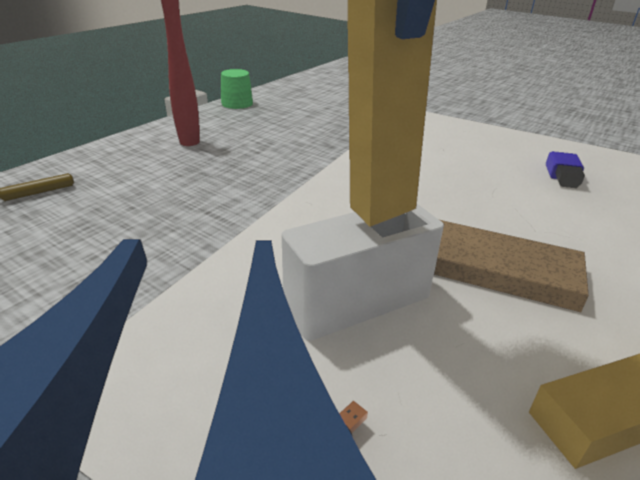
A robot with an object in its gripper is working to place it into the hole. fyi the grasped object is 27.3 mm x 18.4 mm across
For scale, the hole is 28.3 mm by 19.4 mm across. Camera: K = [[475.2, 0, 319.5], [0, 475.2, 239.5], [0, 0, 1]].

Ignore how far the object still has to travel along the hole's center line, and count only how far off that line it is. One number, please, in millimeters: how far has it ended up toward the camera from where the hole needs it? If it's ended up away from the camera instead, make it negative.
+5.2 mm
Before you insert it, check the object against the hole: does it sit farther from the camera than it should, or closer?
Closer
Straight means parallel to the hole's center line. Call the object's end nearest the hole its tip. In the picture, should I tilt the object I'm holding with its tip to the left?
Yes
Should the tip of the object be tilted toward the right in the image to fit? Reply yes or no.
no
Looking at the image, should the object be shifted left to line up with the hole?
No
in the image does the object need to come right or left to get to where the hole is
right
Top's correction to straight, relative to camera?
5.8° away from the camera.
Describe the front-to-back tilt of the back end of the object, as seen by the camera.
Leaning toward the camera
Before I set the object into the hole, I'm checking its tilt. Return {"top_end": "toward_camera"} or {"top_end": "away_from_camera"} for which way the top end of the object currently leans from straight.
{"top_end": "toward_camera"}
